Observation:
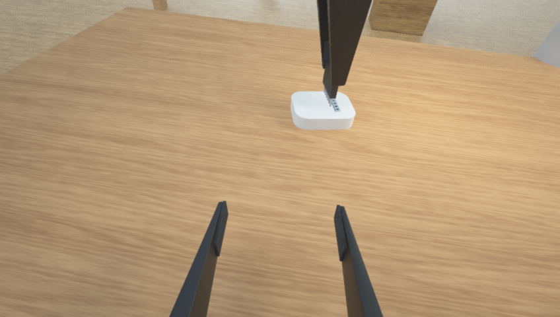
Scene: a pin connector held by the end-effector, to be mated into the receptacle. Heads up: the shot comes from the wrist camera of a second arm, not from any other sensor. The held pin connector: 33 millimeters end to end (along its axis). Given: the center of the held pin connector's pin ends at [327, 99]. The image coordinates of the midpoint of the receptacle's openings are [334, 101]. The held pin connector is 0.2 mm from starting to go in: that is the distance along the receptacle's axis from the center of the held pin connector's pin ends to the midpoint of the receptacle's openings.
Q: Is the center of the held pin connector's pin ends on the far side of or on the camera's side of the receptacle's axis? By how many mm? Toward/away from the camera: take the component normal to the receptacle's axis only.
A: far side, 2.1 mm

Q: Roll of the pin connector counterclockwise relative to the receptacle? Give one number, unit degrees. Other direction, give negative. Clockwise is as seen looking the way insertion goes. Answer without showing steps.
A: 0

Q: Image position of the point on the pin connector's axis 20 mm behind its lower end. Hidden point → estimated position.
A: [330, 81]

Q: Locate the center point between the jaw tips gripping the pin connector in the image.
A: [333, 76]

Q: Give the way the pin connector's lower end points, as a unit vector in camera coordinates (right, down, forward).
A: [-0.04, 0.71, 0.70]

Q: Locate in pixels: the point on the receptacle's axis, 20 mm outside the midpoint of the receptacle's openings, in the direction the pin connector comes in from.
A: [338, 83]

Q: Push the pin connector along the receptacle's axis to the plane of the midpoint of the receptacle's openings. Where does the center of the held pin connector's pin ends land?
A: [327, 99]

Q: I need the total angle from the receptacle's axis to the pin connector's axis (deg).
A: 1 degree
